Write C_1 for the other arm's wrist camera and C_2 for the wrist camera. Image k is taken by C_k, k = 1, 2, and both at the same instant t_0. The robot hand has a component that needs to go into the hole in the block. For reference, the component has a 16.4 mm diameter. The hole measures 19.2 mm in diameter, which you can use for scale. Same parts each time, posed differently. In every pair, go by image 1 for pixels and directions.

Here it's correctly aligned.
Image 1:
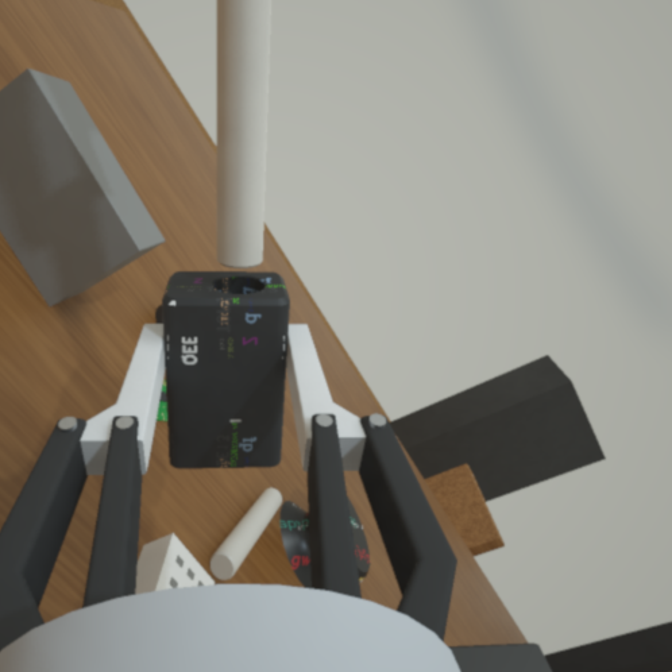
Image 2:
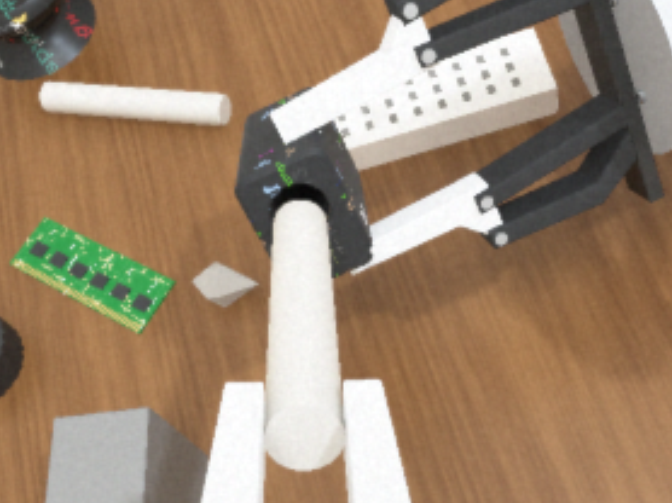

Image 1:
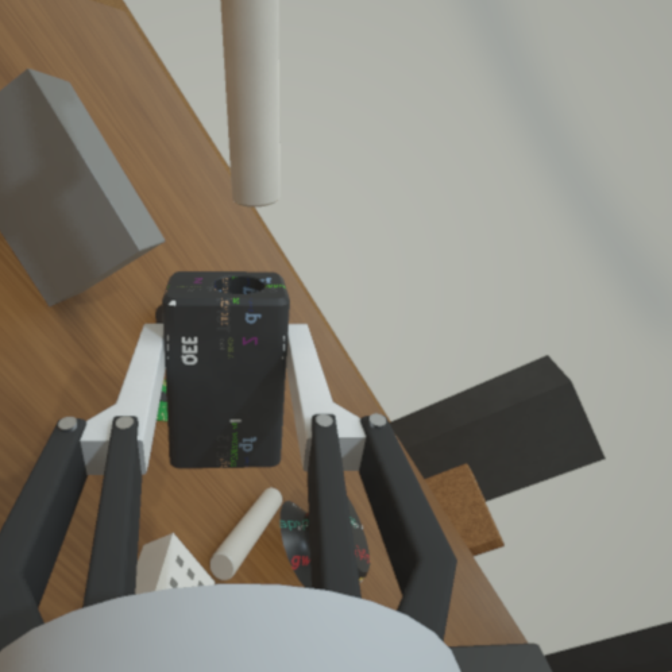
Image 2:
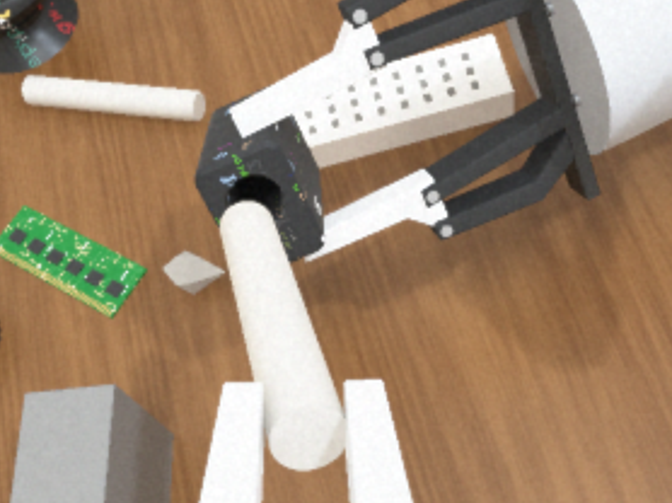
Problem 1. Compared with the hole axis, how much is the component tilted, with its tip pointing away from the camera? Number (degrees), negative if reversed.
9
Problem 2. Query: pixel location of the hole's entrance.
(239, 284)
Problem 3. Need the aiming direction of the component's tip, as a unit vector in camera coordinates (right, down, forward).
[0.03, 0.87, 0.50]

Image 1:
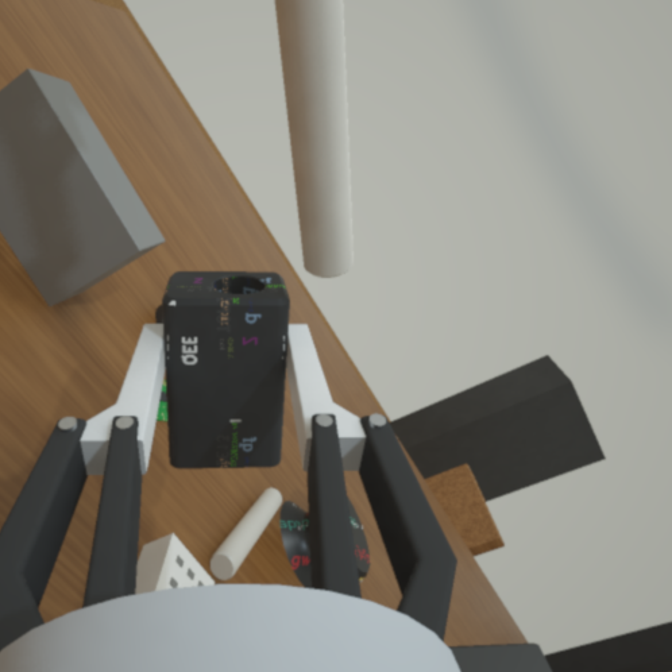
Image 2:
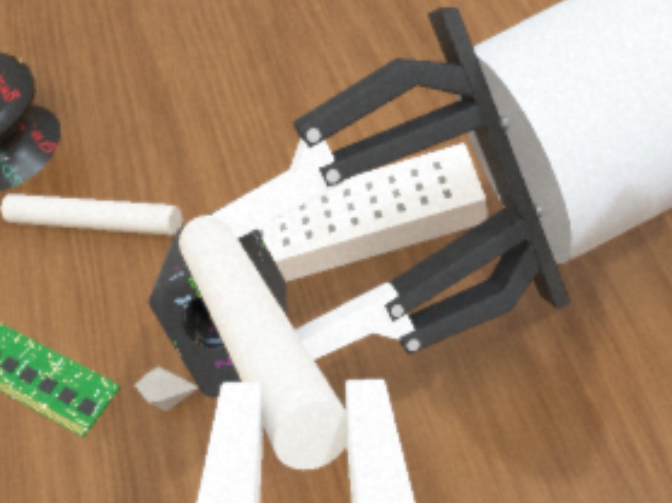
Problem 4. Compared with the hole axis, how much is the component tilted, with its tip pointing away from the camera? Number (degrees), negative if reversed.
15
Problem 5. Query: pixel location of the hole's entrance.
(239, 284)
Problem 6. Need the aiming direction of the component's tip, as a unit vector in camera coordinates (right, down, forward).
[0.15, 0.81, 0.57]

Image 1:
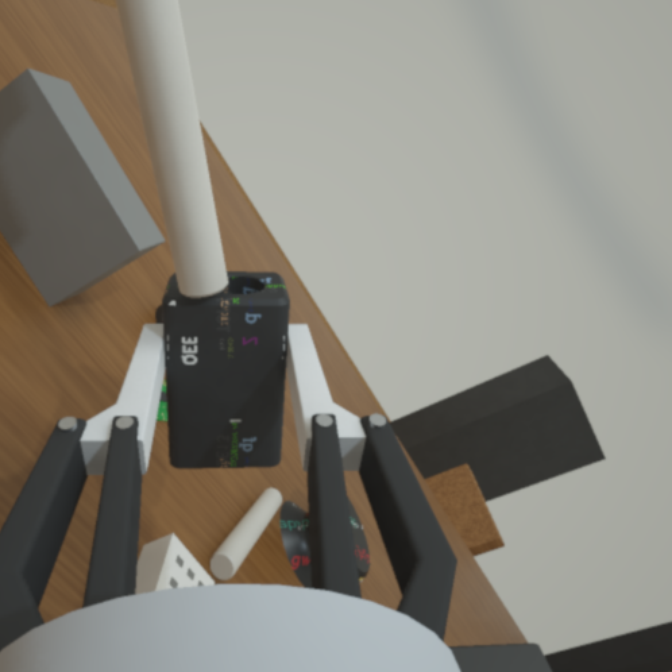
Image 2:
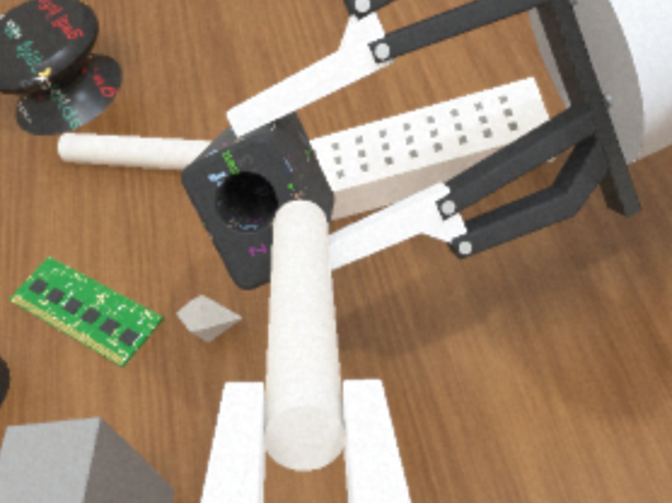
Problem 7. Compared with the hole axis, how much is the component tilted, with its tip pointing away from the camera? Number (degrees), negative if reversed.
1
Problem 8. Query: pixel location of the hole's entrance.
(239, 284)
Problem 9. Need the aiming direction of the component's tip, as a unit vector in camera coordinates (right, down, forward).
[0.14, 0.91, 0.39]

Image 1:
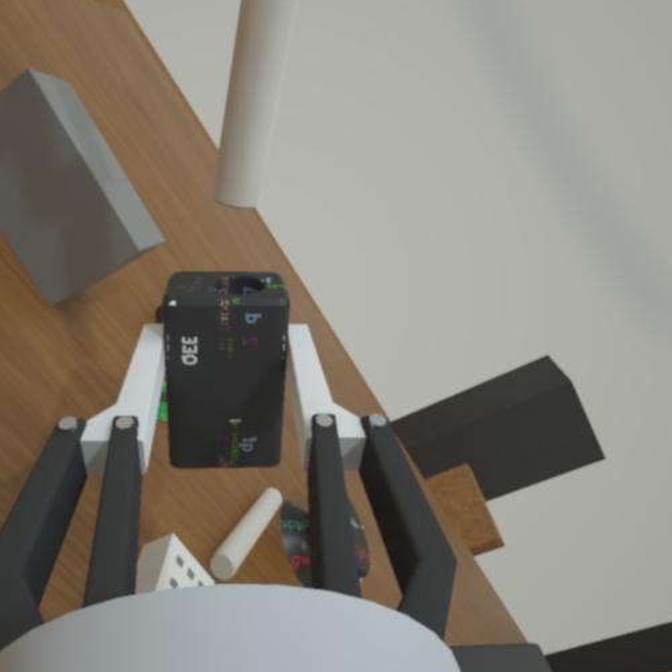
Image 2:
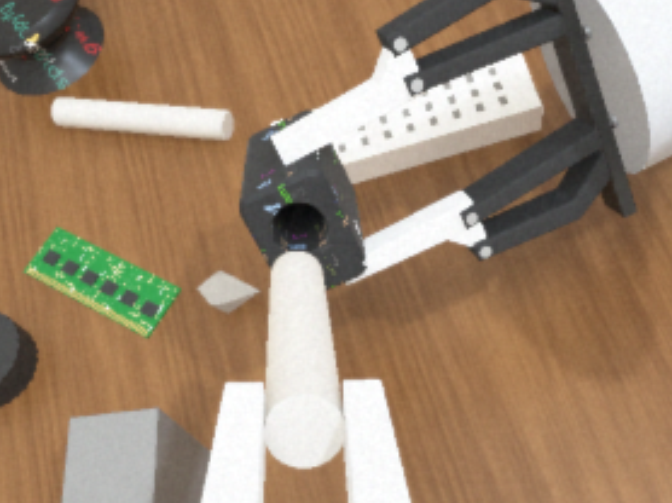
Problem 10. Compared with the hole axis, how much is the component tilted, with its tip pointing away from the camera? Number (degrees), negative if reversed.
5
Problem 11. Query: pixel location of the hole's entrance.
(239, 284)
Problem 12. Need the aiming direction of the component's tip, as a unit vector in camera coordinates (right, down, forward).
[-0.18, 0.89, 0.42]
